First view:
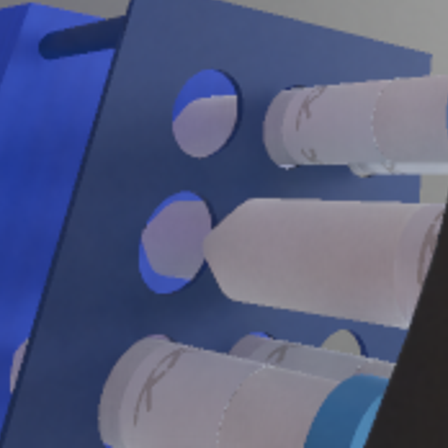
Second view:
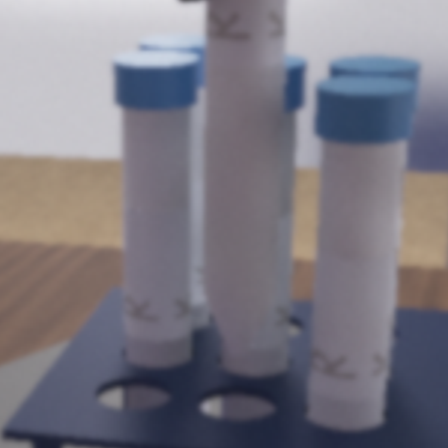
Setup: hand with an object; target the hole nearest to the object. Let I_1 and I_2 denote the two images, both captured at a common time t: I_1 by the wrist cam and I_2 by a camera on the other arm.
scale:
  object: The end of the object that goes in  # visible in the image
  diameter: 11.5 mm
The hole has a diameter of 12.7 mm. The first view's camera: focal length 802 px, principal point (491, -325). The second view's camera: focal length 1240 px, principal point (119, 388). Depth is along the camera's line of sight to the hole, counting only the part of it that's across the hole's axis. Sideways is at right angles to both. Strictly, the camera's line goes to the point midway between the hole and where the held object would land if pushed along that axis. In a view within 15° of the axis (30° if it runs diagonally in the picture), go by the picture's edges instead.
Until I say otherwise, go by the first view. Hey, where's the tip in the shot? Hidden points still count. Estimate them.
(210, 244)
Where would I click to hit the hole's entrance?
(179, 241)
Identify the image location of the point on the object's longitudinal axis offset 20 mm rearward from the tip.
(294, 252)
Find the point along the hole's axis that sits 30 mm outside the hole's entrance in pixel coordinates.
(301, 253)
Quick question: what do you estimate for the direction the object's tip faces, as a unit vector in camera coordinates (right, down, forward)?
[-0.74, 0.35, 0.57]
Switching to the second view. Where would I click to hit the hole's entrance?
(237, 402)
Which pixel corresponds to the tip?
(238, 353)
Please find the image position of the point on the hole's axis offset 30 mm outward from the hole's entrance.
(241, 222)
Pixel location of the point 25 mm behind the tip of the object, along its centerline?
(241, 199)
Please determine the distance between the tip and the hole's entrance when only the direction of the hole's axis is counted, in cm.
0.86
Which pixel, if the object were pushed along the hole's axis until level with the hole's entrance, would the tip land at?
(237, 402)
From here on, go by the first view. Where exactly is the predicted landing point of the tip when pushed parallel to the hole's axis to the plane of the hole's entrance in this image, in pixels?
(179, 241)
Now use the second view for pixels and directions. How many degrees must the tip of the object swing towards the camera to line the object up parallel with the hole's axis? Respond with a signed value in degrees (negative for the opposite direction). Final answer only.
0
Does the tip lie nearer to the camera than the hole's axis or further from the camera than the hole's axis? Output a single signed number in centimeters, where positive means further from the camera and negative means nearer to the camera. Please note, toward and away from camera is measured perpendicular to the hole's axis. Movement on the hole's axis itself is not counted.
0.00
